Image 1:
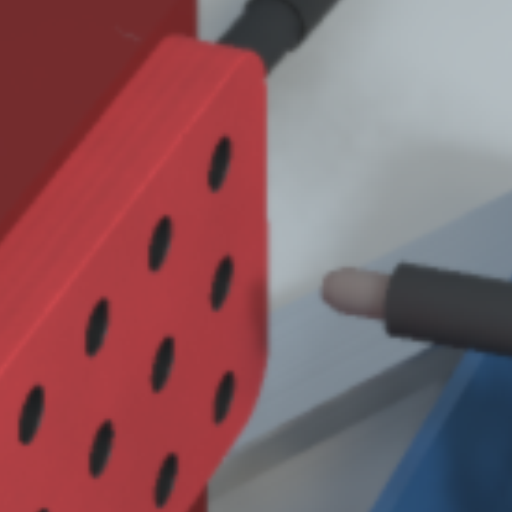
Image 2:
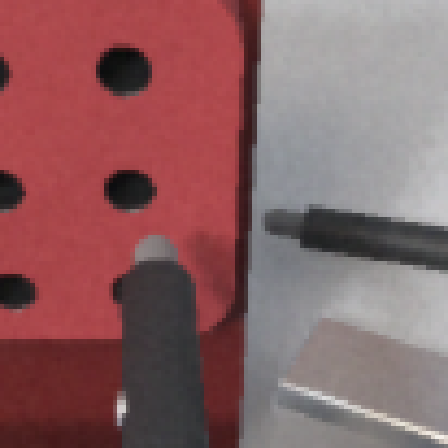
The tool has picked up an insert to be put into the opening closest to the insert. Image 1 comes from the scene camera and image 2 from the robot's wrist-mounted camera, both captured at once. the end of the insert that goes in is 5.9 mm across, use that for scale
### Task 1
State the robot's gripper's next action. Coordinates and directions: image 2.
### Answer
Tilt the insert's tail end 3° farther from the camera, pivoting on its tip. Move the insert 3.6 mm left. Then guide it straight in.
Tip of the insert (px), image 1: [326, 286]
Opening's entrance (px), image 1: [221, 283]
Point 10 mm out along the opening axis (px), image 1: [296, 300]
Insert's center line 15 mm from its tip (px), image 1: [440, 306]
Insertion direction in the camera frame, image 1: [-0.95, -0.22, 0.22]
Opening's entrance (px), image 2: [129, 190]
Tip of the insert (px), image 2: [155, 245]
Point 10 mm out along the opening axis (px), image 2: [128, 236]
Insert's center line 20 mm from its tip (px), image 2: [160, 344]
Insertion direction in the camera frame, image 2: [-0.03, -0.76, 0.65]
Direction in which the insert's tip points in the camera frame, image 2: [-0.06, -0.73, 0.69]
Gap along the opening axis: 12.4 mm
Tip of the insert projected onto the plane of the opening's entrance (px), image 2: [155, 188]
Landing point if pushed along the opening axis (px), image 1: [233, 264]
